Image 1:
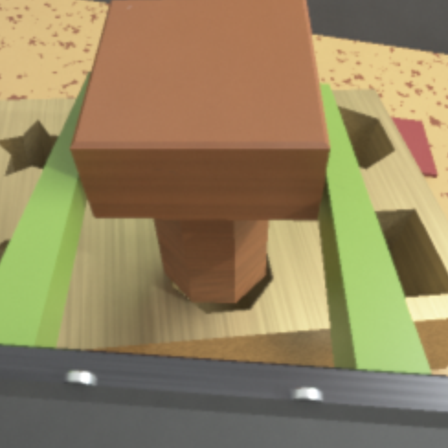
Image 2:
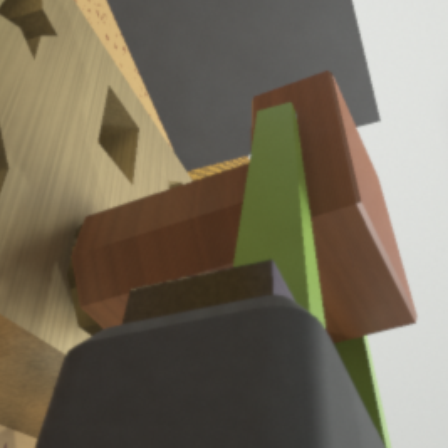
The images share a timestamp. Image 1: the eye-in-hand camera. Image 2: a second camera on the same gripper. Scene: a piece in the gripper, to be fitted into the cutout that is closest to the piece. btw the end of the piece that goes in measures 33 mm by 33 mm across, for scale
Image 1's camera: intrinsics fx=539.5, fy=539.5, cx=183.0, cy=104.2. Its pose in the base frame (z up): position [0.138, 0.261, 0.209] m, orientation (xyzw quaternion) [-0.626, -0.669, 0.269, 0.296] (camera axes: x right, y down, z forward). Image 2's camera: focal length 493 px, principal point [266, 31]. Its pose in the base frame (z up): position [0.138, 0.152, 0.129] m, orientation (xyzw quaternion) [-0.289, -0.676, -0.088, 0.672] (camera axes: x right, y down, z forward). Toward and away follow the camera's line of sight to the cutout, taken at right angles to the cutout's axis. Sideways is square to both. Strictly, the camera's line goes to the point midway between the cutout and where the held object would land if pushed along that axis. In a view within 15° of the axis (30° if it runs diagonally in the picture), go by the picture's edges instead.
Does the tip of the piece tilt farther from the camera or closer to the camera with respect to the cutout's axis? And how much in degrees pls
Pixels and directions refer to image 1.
farther, 4°

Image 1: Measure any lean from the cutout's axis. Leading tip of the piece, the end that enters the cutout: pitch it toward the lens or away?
Toward the lens

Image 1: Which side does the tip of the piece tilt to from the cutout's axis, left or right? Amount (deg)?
right, 7°

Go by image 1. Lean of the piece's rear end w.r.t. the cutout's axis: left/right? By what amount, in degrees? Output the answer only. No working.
left, 7°

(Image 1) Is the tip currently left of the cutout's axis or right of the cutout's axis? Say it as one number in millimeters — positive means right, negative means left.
-2.2

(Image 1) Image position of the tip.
[214, 254]

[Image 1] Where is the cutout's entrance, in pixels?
[219, 263]

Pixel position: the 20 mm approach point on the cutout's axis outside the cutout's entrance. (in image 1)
[226, 229]

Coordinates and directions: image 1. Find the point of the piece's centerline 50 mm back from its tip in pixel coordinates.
[208, 161]

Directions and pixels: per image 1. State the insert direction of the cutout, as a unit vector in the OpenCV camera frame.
[-0.06, 0.73, 0.68]

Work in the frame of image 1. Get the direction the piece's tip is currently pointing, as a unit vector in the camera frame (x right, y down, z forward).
[0.07, 0.70, 0.71]

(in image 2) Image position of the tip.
[108, 266]

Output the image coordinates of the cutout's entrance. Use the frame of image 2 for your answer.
[99, 275]

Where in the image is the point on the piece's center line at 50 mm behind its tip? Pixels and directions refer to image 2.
[254, 222]

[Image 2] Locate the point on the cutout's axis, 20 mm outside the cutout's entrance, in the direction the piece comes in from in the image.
[159, 260]

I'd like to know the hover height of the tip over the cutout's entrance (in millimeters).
4.0 mm

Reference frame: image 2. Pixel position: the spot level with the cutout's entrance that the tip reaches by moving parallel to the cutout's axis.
[97, 269]

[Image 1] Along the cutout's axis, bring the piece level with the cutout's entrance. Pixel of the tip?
[213, 261]
